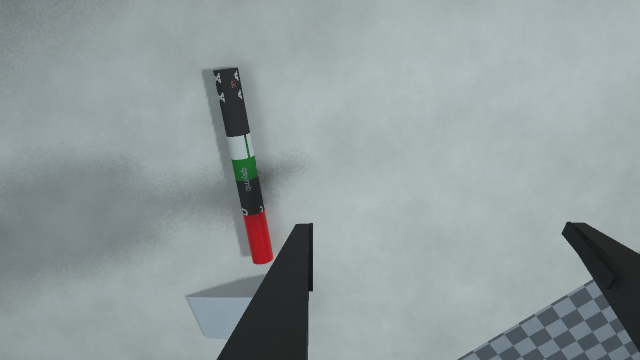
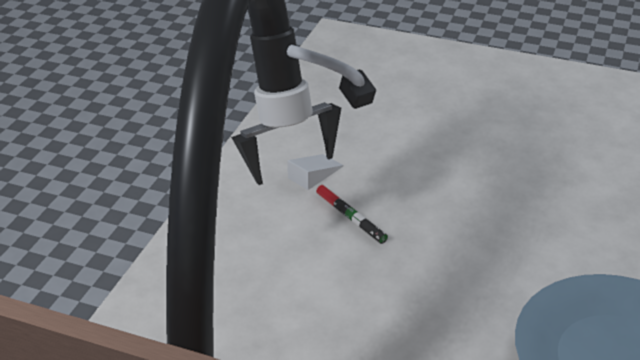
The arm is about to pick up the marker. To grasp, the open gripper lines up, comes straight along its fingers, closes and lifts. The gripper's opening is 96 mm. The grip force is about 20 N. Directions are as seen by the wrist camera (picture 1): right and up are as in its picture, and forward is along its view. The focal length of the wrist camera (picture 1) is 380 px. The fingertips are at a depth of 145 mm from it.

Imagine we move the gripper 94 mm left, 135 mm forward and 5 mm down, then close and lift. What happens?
It's held firmly, and lifts cleanly.

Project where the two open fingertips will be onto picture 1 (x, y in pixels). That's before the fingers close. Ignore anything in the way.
[188, 212] and [319, 211]

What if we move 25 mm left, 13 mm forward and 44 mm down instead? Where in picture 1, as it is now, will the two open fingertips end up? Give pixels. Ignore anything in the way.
[253, 330] and [483, 328]
